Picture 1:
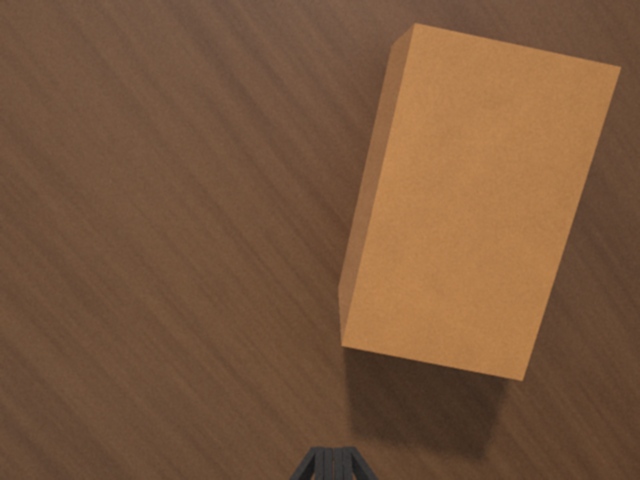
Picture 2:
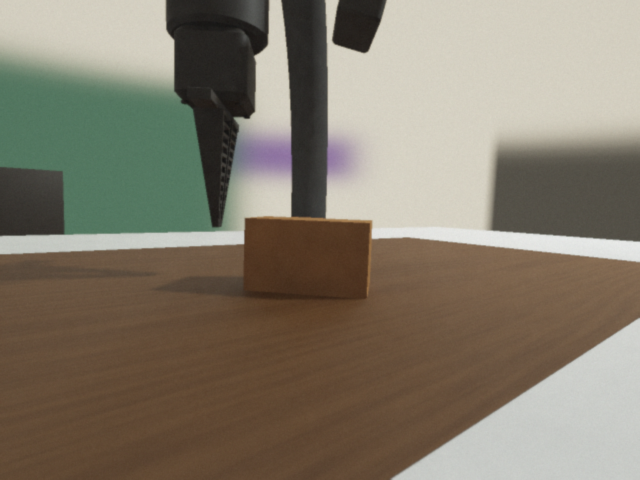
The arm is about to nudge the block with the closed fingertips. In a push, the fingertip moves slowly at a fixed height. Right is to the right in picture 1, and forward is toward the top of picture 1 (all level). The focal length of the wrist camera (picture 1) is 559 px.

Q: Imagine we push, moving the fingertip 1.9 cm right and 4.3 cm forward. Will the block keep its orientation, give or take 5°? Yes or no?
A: Yes

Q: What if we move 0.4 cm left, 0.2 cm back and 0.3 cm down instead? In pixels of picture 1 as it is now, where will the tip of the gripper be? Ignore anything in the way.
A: (315, 454)

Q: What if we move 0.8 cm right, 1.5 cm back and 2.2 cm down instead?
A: (358, 455)
